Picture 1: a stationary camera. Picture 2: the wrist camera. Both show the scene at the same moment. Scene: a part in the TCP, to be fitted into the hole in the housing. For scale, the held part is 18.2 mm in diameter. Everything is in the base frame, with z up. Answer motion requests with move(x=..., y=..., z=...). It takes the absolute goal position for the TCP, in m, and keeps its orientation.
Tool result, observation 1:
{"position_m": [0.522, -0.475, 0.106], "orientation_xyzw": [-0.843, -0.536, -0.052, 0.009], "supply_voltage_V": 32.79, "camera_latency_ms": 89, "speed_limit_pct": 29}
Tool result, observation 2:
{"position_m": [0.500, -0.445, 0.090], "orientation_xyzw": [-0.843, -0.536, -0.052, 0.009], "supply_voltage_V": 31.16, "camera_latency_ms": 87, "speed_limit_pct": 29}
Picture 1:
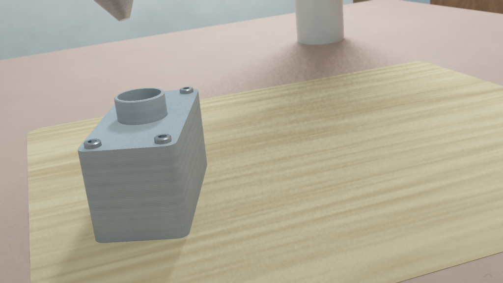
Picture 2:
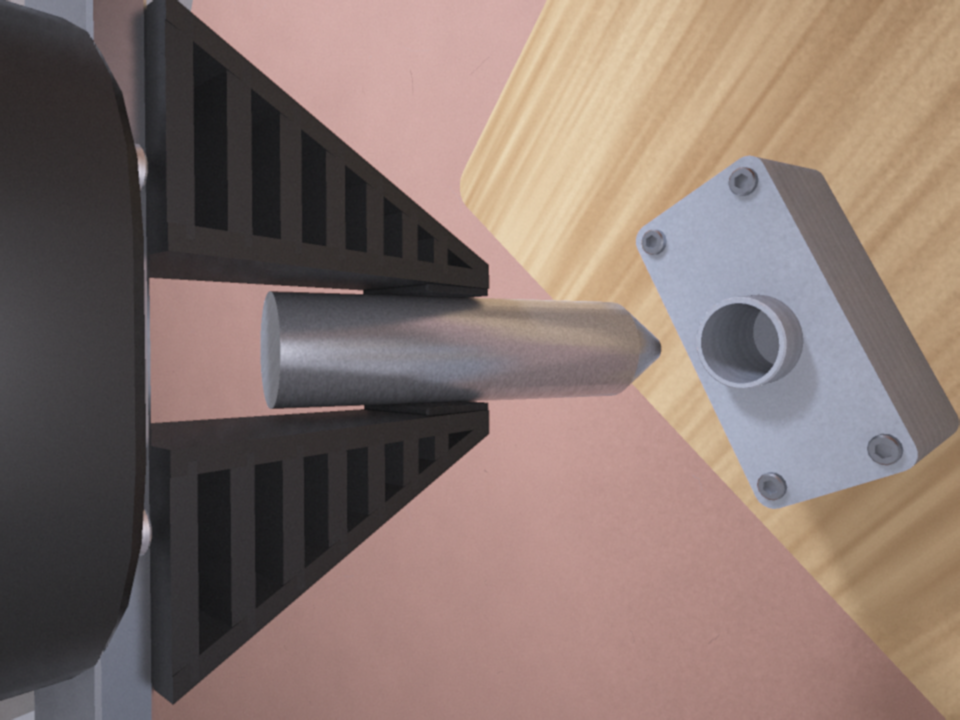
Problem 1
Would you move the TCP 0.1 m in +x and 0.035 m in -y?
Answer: move(x=0.600, y=-0.480, z=0.090)

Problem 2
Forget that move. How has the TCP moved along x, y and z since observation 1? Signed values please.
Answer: [-0.022, 0.030, -0.016]

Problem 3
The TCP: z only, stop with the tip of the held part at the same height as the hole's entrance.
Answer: move(x=0.500, y=-0.445, z=0.059)
